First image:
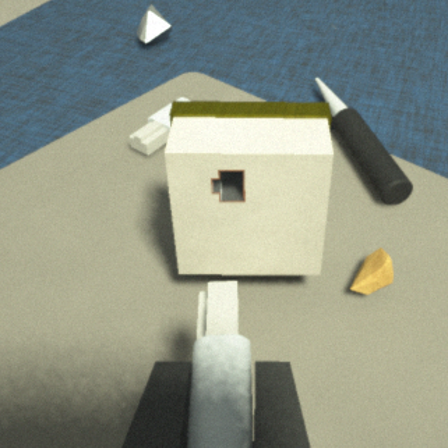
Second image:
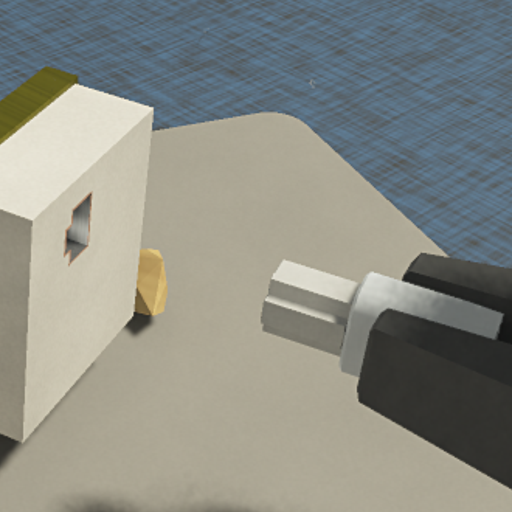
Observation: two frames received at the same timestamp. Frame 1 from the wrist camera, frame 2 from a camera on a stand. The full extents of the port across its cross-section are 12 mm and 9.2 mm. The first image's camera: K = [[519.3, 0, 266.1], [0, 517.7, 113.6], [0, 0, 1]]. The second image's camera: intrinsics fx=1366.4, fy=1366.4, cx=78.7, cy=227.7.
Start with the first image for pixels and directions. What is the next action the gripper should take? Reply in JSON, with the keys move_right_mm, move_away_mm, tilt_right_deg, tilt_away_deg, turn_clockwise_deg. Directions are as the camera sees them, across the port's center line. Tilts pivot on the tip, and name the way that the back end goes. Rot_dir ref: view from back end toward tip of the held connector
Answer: {"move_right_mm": 0.0, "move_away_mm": 0.2, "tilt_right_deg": -3, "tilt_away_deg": 0, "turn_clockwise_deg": 0}
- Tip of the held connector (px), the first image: [223, 296]
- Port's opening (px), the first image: [231, 186]
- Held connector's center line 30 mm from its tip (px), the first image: [221, 433]
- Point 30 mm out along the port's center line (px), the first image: [225, 267]
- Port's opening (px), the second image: [80, 228]
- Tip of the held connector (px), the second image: [271, 295]
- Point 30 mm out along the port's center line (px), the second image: [226, 279]
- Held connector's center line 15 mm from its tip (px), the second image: [353, 321]
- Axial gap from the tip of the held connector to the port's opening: 38.8 mm
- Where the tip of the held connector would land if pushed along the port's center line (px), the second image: [80, 227]
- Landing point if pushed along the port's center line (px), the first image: [232, 185]
